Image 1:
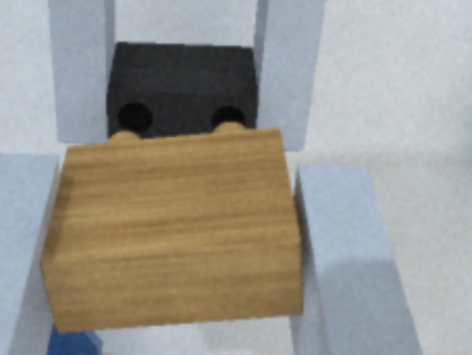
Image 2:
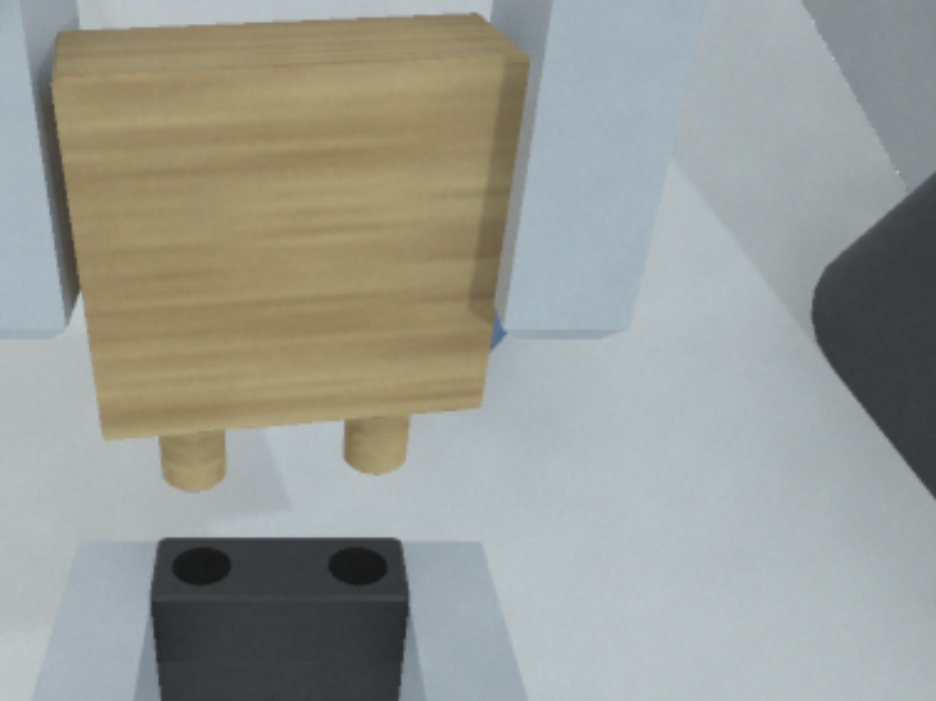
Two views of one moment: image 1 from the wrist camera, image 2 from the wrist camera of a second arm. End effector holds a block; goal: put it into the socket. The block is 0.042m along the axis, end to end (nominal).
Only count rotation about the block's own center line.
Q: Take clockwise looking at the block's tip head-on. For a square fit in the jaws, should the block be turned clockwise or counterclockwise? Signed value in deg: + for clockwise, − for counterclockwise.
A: -8

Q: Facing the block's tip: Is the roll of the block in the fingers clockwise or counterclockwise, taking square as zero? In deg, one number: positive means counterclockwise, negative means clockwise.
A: -8

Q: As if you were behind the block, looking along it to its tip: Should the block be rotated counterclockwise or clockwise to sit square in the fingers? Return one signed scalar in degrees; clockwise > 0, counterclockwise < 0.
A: 8

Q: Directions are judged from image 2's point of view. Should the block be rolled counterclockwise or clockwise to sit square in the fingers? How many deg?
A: Clockwise, 8°

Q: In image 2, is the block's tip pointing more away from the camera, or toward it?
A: Away

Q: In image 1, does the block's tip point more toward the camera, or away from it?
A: Away
